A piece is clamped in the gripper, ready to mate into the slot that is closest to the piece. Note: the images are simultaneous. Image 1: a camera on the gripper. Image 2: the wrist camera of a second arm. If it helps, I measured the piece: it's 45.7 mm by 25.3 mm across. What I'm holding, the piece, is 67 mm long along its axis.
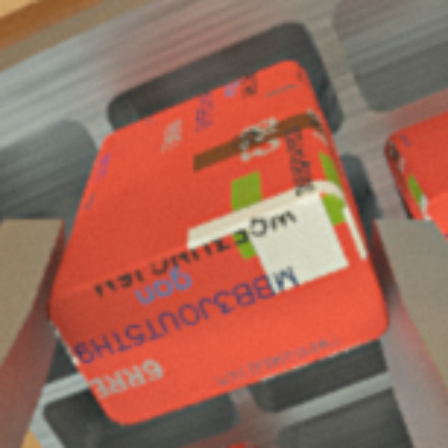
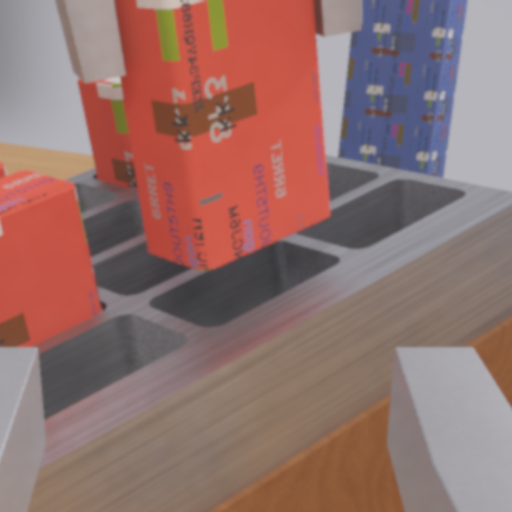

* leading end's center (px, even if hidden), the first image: (219, 149)
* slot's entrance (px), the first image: (225, 114)
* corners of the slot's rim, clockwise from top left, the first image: (98, 103), (303, 14), (350, 128), (153, 209)
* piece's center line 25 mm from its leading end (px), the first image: (219, 198)
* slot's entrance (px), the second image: (245, 280)
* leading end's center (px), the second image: (240, 234)
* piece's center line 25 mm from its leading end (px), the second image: (229, 141)
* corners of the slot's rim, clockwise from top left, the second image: (141, 303), (274, 237), (347, 258), (211, 331)
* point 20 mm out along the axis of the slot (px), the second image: (235, 210)
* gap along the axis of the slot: 12 mm
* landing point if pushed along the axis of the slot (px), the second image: (246, 274)
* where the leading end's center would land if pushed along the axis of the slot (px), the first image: (218, 131)
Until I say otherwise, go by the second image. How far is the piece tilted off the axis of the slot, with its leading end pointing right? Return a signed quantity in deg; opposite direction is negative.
-1
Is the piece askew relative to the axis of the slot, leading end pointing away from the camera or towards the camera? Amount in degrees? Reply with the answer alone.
1° towards
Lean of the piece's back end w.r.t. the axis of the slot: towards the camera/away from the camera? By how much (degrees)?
1° away
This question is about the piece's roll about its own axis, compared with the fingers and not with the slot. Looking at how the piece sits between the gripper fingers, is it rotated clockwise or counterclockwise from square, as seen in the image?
Counterclockwise
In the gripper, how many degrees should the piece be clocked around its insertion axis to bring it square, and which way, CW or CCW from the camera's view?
23° CW
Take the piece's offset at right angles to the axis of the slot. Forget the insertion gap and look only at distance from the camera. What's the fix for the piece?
Move it toward the camera.
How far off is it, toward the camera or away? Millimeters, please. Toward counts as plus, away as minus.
-4 mm
